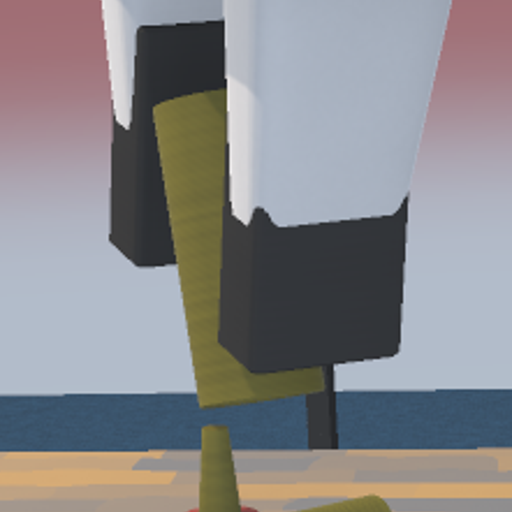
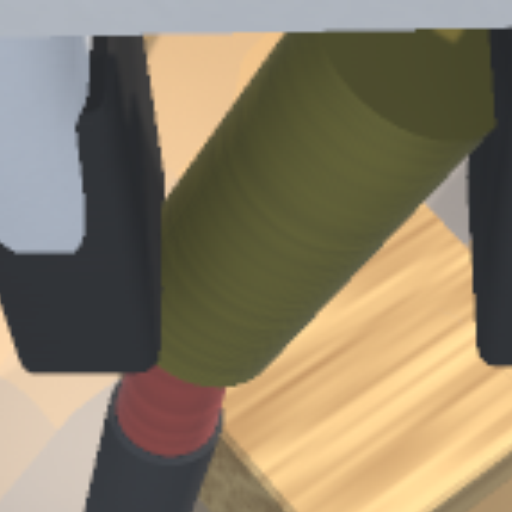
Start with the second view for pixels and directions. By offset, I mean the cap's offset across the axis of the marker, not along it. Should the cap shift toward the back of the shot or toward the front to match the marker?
Toward the back
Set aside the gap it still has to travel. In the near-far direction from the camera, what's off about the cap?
It's too near the camera.
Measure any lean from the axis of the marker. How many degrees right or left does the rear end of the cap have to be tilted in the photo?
14° left.
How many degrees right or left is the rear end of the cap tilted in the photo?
14° right.
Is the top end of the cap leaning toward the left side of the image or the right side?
Right side
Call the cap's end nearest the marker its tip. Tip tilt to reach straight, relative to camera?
4° away from the camera.
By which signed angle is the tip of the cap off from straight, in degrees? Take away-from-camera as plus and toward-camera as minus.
-4°
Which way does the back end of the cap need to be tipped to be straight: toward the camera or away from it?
The back end needs to be tipped toward the camera.
